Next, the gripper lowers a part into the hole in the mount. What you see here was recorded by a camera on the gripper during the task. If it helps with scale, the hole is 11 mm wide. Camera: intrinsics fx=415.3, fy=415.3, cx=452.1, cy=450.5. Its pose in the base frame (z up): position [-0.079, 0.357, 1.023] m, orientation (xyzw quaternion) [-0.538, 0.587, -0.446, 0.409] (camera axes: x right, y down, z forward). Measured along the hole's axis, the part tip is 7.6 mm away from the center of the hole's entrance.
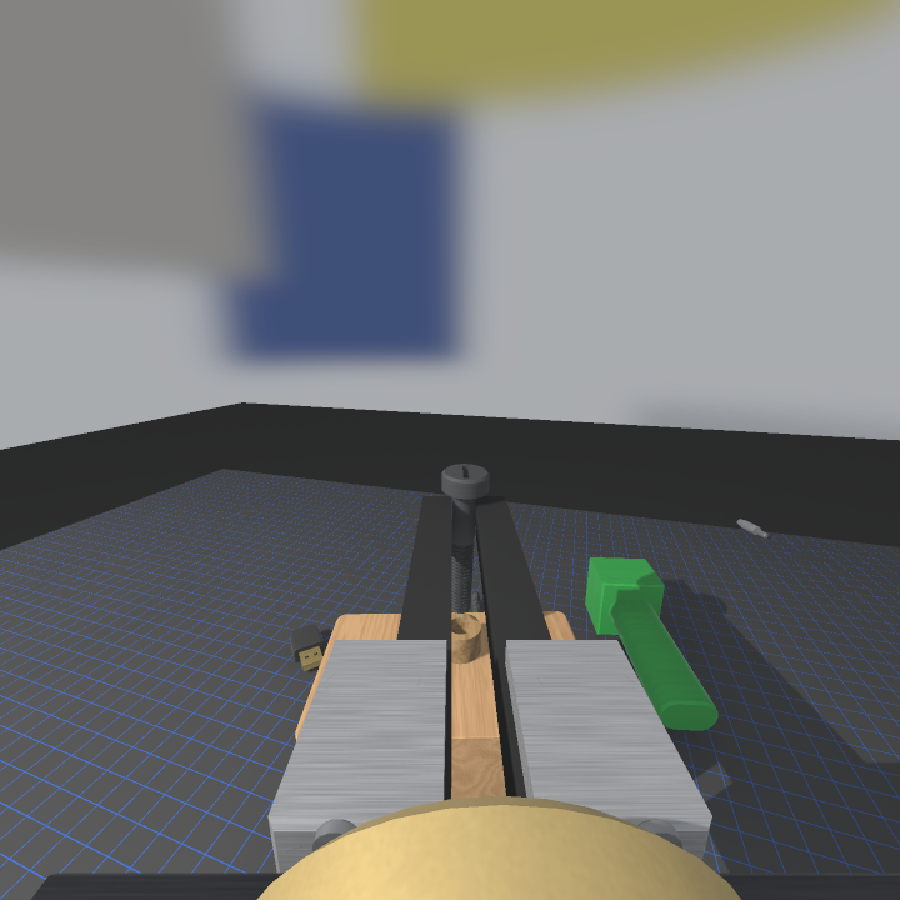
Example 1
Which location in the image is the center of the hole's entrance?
(460, 625)
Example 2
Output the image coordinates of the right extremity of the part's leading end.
(470, 607)
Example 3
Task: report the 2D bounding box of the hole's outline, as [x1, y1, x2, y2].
[448, 617, 473, 634]
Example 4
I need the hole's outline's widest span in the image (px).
25
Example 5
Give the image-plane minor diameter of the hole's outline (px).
16
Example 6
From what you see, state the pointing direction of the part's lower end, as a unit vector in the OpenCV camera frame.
[-0.03, 0.94, 0.33]
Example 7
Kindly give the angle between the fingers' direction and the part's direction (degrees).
86
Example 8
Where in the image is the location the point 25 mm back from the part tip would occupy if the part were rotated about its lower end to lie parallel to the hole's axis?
(460, 556)
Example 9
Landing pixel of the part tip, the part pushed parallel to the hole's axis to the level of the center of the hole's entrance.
(459, 621)
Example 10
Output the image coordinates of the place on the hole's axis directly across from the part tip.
(460, 611)
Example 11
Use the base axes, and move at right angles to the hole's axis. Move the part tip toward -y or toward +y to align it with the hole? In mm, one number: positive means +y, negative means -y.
0.0
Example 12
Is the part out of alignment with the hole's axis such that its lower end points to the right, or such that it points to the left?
Left
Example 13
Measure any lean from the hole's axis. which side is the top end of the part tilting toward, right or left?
right
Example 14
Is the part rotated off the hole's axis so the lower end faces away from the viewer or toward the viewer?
Away
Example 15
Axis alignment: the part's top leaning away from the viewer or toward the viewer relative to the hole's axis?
Toward
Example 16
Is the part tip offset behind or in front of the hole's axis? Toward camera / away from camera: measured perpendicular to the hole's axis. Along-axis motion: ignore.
Behind
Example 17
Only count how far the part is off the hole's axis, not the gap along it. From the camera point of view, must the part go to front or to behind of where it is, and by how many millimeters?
To front, 3.1 mm
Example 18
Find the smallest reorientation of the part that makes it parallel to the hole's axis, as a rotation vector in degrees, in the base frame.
[-1, 4, 0]
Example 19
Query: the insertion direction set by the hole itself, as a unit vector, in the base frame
[0.00, 0.00, -1.00]
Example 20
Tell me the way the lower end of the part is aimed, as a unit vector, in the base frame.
[0.07, 0.03, -1.00]
